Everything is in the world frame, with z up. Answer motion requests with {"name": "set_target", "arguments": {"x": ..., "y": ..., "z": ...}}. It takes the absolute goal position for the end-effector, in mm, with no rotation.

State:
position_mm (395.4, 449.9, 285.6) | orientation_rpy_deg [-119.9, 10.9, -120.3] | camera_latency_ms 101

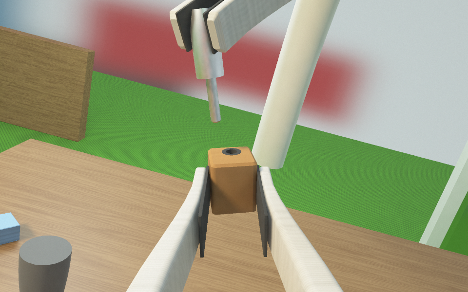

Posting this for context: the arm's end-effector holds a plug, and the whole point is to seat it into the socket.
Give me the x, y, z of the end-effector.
(395.4, 449.9, 285.6)
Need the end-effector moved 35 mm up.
{"name": "set_target", "arguments": {"x": 395.4, "y": 449.9, "z": 320.6}}
